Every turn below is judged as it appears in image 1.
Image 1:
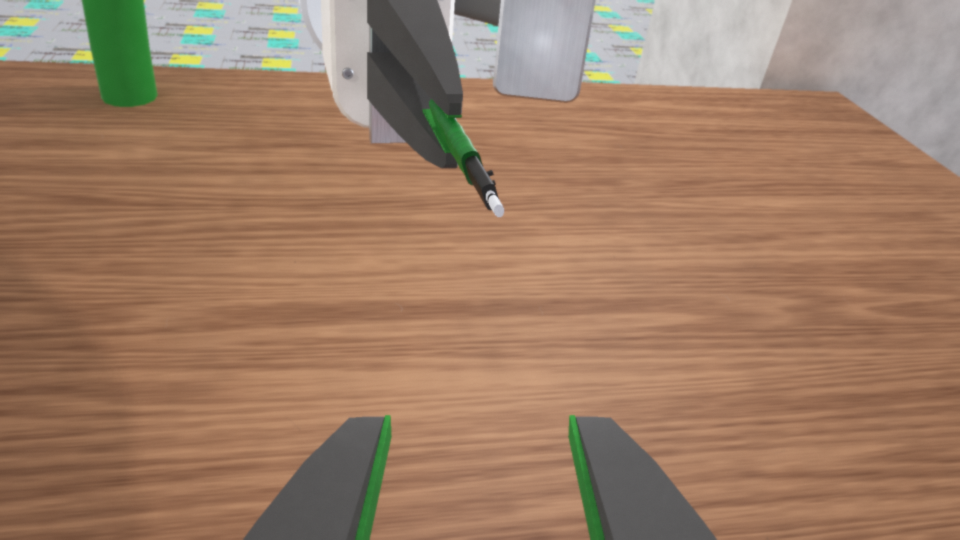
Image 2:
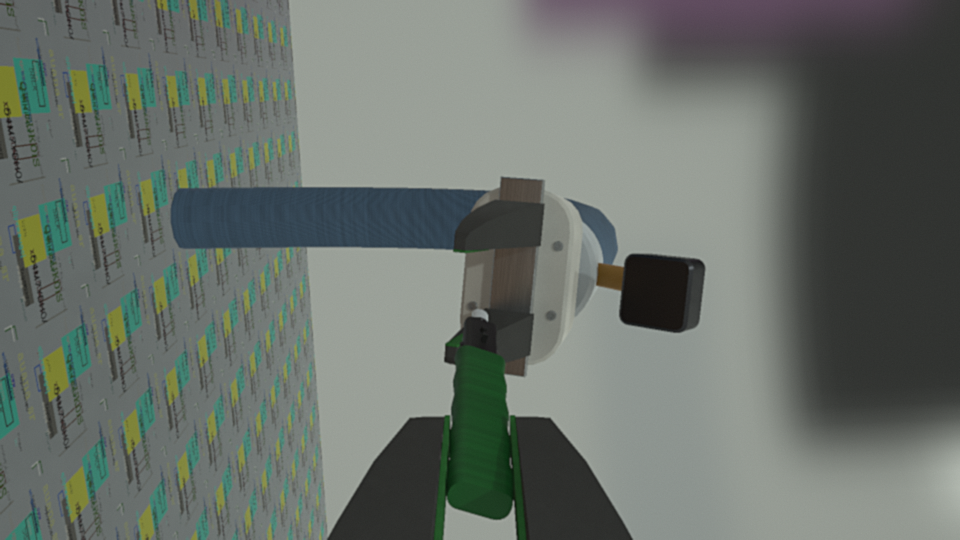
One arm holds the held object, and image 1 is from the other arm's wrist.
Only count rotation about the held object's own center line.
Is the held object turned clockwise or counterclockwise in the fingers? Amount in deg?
19.5° counterclockwise
